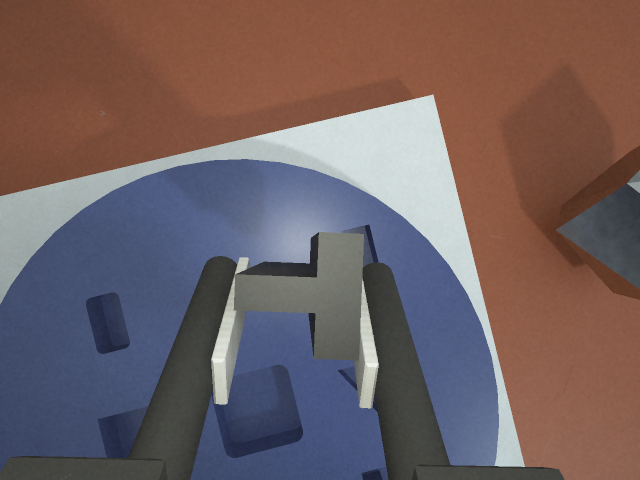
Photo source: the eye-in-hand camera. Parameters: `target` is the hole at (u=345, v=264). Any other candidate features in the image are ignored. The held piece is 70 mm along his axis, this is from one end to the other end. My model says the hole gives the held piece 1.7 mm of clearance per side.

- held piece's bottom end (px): [299, 273]
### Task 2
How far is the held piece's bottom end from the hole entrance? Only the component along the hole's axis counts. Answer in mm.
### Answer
Unclear when looking along the axis: roughly 32 to 52 mm. A side view would help.
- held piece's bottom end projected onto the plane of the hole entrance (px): [299, 267]
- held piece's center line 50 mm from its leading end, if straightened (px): [298, 285]
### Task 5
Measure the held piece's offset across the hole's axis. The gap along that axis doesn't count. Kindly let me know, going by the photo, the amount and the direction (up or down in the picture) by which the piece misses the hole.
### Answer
Down, 1.5 mm
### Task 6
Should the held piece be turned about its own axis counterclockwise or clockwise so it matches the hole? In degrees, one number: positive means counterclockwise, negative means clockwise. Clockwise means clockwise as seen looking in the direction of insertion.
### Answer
16.2
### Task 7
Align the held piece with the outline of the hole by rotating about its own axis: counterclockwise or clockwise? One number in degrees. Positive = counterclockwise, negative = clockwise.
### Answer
16.2
